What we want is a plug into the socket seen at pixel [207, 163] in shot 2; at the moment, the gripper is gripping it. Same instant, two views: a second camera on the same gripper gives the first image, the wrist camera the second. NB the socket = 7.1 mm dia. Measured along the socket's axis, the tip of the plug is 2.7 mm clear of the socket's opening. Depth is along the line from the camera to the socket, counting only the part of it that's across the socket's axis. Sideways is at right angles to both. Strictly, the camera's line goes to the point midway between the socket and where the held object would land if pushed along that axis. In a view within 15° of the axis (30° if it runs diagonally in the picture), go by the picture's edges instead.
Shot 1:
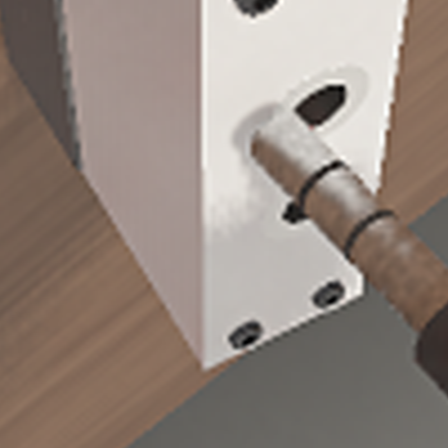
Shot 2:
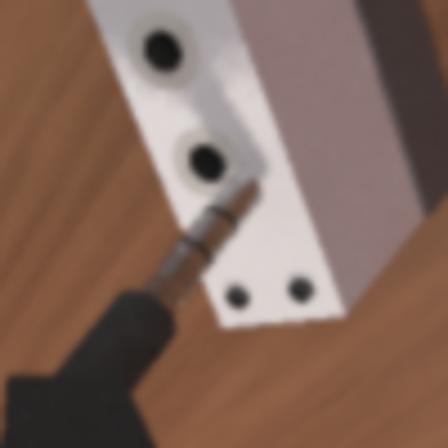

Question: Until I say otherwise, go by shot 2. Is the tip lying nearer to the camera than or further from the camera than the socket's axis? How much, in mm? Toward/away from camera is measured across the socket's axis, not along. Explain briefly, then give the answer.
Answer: Shot 2: tip at (247, 186), socket at (207, 163)
Shot 1: tip at (270, 132), socket at (318, 107)
Let g be the gap along the axis, d the offset away from shot 2's camera, and s the offset downward in shot 2
s ≈ 6.8 mm
In shot 2 it looks -2.2 mm out along the axis: 0.63 g + 0.78 d - 0.02 s = -2.2
In shot 1 it looks -0.6 mm out along the axis: 0.88 g - 0.04 d - 0.46 s = -0.6
Solving: g = 2.7 mm, d = -4.8 mm
Answer: Nearer, 4.8 mm

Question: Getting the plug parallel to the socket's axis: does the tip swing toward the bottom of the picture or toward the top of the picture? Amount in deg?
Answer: Down, 6 degrees

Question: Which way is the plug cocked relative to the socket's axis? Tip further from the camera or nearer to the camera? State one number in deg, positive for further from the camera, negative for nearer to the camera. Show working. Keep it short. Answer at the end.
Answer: If it were straight, the plug would be seen about 38° from end-on
It's seen about 48° from end-on
Its back end leans 48 - 38 = 10° further from the camera, so its tip points nearer to the camera
Answer: -10
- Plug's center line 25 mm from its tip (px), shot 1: (424, 292)
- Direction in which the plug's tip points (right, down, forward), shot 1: [-0.62, -0.67, 0.40]
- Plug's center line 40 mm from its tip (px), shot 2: (108, 363)
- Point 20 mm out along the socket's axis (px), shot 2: (141, 223)
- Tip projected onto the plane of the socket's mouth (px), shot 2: (255, 178)
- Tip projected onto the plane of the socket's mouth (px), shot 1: (257, 112)
